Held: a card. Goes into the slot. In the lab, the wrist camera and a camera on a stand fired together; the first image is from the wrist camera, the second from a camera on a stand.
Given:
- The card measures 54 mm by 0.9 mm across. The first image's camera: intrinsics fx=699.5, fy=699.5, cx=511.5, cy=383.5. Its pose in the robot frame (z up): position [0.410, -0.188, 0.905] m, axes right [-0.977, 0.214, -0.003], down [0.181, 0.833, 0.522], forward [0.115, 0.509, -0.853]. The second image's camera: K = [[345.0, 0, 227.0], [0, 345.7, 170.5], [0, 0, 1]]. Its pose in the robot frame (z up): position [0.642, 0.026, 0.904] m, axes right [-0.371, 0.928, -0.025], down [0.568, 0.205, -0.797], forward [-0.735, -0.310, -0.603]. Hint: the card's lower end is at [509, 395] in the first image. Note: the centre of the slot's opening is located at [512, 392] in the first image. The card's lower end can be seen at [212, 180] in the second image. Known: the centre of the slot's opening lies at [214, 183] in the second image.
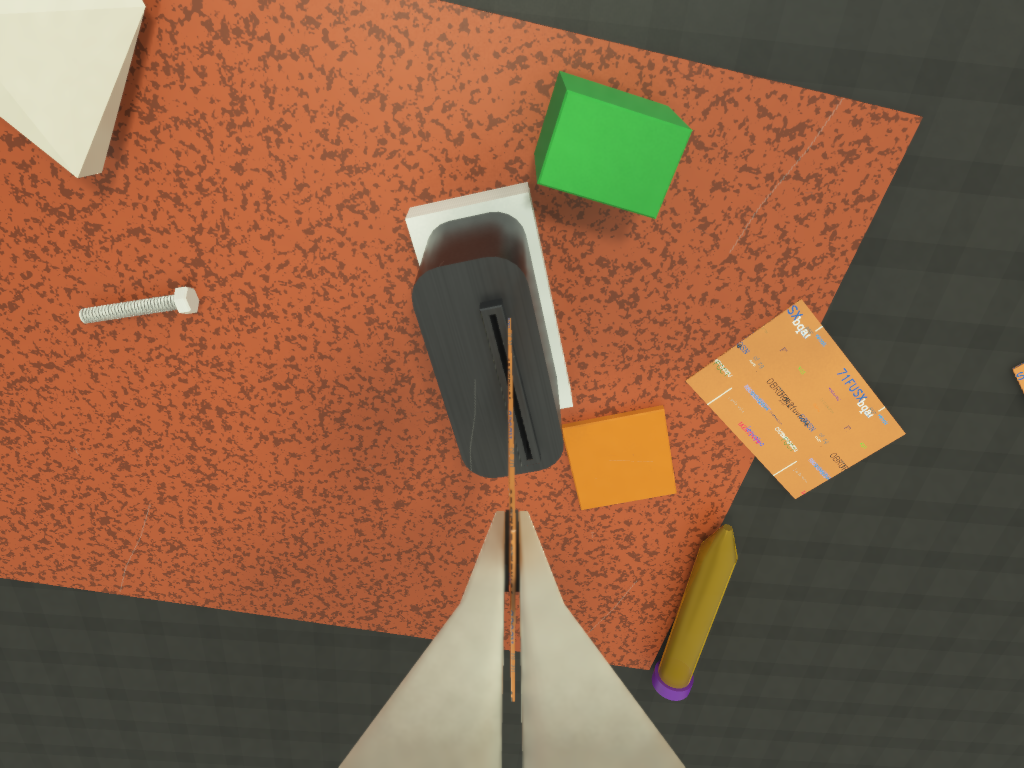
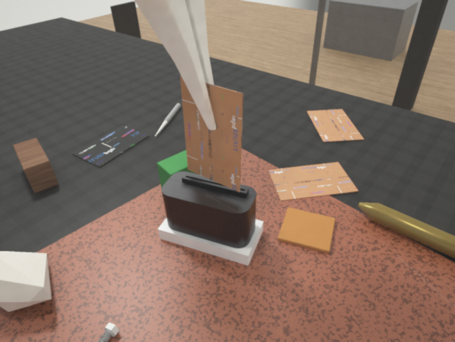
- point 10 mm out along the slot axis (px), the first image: [512, 409]
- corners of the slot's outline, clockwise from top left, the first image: [489, 317], [495, 315], [532, 458], [526, 459]
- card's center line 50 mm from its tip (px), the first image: [511, 505]
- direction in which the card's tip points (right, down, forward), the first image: [-0.01, -0.54, 0.84]
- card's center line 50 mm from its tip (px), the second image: [211, 129]
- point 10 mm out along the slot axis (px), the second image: [213, 173]
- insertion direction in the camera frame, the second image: [0.03, 0.80, 0.60]
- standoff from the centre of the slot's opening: 3.2 mm
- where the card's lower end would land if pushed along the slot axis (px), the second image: [213, 183]
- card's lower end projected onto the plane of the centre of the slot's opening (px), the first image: [509, 389]

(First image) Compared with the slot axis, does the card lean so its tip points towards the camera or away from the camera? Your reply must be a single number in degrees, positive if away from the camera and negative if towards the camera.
-1.4

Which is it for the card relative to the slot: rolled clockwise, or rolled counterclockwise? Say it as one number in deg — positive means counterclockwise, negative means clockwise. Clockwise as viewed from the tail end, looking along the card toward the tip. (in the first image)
-12.4

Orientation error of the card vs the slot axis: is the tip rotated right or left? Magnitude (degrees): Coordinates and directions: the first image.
left, 0.8°

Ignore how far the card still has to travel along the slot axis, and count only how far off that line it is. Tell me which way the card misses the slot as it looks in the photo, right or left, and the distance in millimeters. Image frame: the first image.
Left, 0.8 millimeters

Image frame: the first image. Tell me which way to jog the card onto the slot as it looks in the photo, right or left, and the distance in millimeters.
Right, 0.8 millimeters
